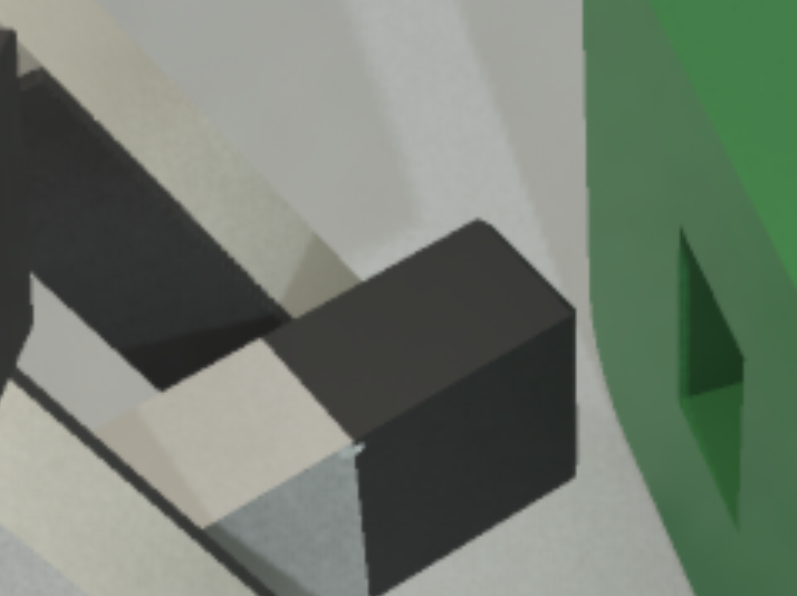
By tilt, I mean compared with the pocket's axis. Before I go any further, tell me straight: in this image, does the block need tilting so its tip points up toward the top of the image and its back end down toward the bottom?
No
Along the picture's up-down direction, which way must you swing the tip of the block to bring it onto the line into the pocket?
Downward
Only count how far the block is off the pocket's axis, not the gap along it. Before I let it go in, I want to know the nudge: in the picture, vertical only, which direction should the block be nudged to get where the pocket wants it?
Down
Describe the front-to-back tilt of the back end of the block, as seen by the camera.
Leaning toward the camera
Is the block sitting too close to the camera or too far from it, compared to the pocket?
Too close
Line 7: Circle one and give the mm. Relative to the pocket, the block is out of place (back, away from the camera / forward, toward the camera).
Forward, toward the camera, 2 mm
